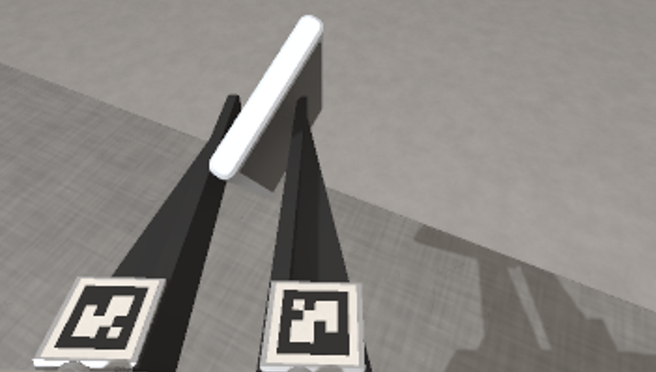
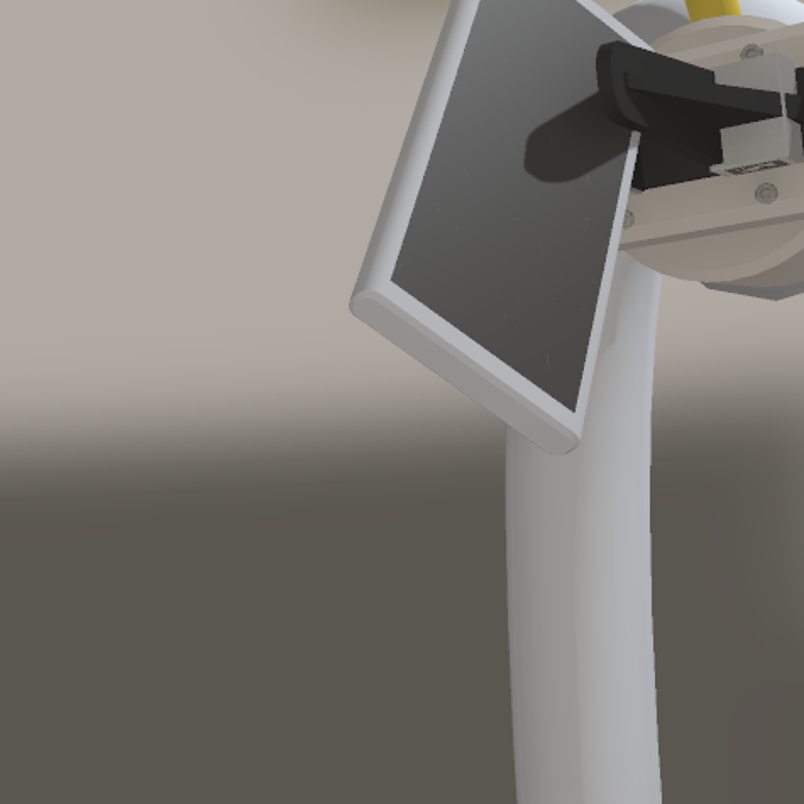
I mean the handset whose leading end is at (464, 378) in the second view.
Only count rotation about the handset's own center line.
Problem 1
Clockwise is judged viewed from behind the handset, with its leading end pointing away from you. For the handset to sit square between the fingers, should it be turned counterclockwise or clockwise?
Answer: counterclockwise
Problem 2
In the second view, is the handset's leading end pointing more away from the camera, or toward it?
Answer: toward
